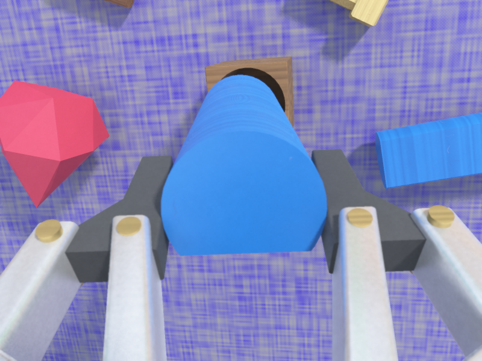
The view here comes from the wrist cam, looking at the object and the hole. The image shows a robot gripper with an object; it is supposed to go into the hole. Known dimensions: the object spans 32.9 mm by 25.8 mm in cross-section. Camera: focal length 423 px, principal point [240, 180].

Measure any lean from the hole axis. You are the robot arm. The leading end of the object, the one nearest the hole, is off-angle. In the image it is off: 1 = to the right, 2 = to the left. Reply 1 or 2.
2

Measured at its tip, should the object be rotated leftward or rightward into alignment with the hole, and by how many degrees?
Rightward, 9.3°

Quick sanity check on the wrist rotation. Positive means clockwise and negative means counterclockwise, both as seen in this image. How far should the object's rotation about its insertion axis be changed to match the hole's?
-2.3°

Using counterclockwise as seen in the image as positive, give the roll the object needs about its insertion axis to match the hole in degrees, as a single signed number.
2.3

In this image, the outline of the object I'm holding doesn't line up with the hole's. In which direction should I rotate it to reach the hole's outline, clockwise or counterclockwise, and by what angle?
Counterclockwise, 2.3°.
